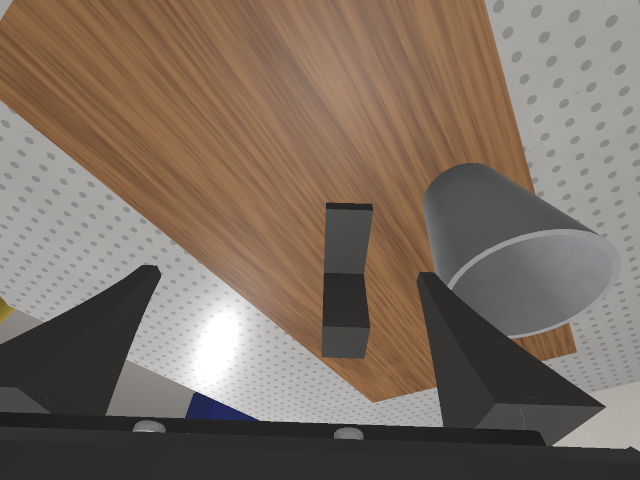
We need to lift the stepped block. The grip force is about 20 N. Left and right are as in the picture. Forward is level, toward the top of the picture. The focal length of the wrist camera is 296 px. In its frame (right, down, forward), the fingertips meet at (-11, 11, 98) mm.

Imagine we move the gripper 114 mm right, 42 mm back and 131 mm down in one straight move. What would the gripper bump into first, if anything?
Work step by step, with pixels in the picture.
Path of the gripper's tip: (287, 273) to (460, 193)
Height above the table: 144 mm to 14 mm
After 70 mm, a finger hits the cup at (496, 245).
Answer: The cup

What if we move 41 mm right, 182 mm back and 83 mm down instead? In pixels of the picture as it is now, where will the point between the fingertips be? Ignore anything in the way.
(355, 350)

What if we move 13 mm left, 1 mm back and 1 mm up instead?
(248, 275)

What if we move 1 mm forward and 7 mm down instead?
(289, 256)

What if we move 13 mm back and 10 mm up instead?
(286, 323)
